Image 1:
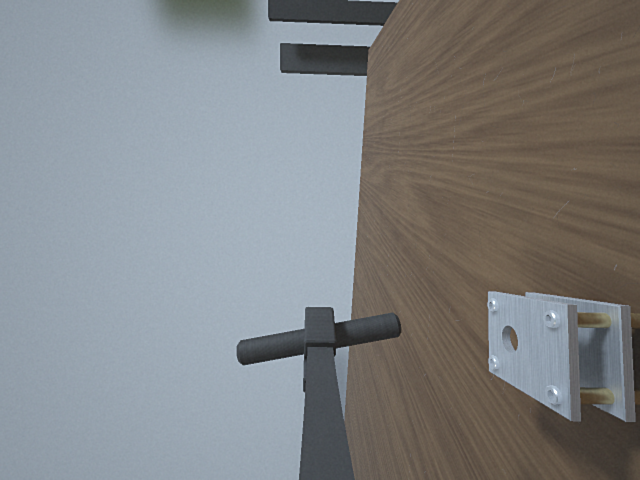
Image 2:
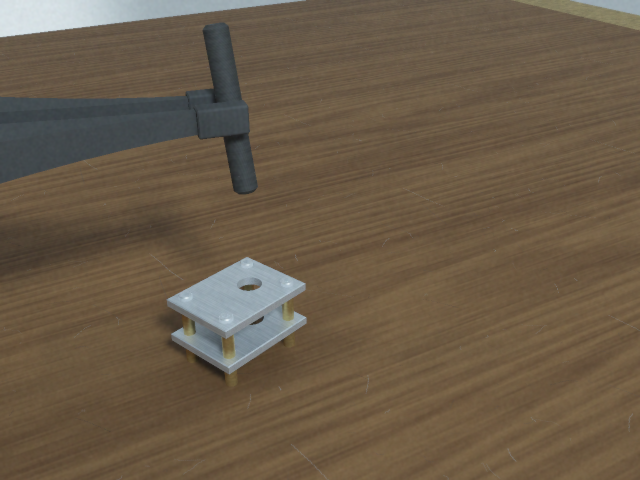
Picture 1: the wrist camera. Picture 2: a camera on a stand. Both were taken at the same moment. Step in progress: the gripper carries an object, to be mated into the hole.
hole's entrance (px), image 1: (509, 339)
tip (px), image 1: (398, 324)
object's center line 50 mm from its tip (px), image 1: (270, 347)
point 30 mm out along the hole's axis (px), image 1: (434, 337)
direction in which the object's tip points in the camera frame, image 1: [0.98, -0.18, 0.01]
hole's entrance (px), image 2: (249, 284)
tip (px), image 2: (246, 191)
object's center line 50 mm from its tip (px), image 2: (221, 59)
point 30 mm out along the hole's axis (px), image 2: (245, 220)
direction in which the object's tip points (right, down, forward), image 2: [0.15, 0.93, 0.33]
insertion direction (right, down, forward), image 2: [0.01, 0.88, 0.48]
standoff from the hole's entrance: 45.3 mm
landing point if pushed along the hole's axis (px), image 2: (253, 292)
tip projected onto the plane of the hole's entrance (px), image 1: (514, 326)

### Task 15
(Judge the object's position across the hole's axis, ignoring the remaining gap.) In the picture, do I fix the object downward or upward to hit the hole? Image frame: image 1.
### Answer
Fix it downward in the picture.

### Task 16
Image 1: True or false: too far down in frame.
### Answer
False

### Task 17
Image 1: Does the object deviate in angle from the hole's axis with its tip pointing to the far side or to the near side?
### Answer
near side

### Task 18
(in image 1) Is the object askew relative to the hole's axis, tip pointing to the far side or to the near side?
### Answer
near side

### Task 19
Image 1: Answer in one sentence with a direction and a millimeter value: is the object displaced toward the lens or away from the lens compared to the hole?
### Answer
It is displaced 4.6 mm toward the lens.

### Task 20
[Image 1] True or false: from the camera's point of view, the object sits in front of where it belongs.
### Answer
True

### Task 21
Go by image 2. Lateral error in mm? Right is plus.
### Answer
1.3 mm

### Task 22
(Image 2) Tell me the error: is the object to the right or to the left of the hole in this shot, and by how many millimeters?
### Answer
To the right, 1.3 millimeters
